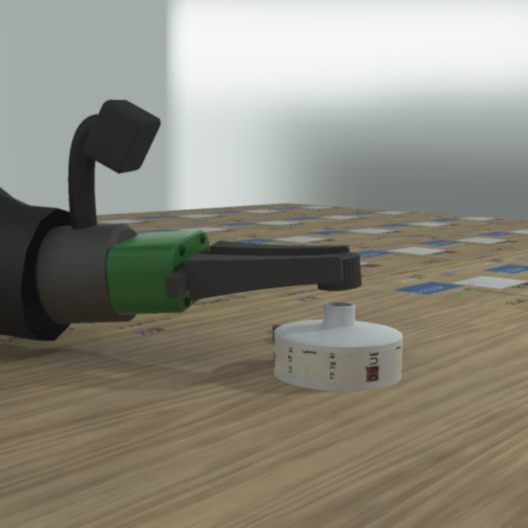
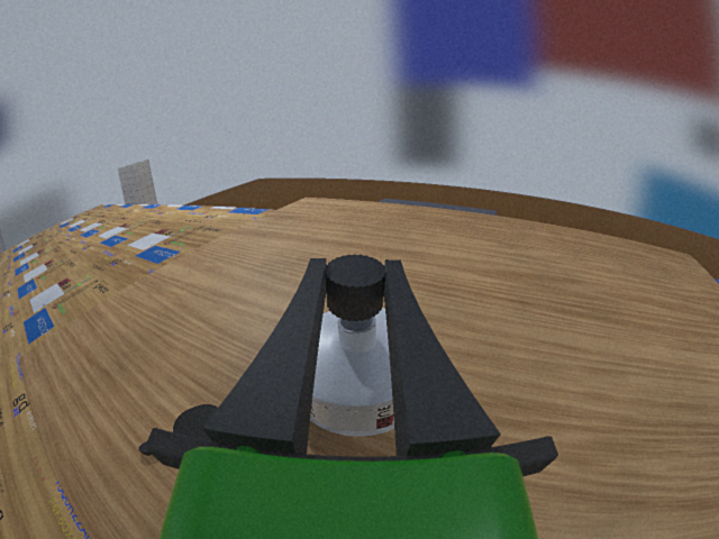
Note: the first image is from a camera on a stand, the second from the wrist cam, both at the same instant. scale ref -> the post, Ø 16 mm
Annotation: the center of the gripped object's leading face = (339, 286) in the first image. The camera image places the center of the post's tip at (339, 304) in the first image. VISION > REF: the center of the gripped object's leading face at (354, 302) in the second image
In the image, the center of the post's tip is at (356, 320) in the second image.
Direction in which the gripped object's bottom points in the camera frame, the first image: [0.09, 0.98, 0.18]
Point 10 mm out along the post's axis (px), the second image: (355, 300)
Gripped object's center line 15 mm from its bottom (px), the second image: (355, 269)
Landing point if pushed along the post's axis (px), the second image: (356, 321)
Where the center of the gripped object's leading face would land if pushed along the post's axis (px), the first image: (339, 304)

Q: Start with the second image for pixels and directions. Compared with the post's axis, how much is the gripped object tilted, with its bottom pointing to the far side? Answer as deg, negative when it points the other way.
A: 5

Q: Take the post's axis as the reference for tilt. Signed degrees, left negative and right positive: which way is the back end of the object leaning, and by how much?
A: +4°

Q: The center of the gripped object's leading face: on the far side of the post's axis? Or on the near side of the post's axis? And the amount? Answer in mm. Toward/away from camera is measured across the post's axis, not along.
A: 0.0 mm

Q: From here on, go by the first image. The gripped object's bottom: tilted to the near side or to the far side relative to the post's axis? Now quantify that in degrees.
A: Far side, 3°

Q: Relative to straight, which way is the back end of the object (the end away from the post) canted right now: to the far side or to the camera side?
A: Camera side

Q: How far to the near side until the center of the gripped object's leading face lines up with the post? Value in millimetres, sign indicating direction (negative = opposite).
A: 0.2

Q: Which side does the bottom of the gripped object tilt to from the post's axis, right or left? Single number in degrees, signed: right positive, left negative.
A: 6

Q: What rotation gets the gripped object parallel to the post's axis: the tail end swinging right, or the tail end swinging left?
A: Right
